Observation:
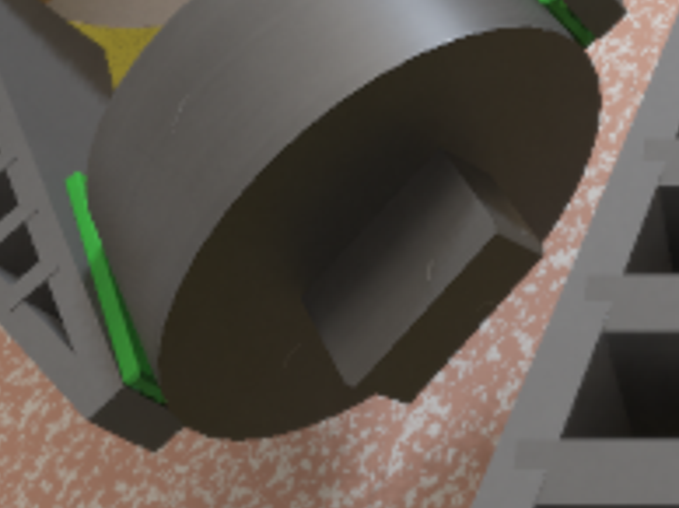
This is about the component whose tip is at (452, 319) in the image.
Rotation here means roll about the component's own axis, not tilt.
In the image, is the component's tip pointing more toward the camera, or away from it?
toward

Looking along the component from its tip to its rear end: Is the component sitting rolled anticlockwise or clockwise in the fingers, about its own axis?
anticlockwise

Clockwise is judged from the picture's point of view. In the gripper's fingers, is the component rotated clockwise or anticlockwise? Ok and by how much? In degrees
anticlockwise, 6.7 degrees
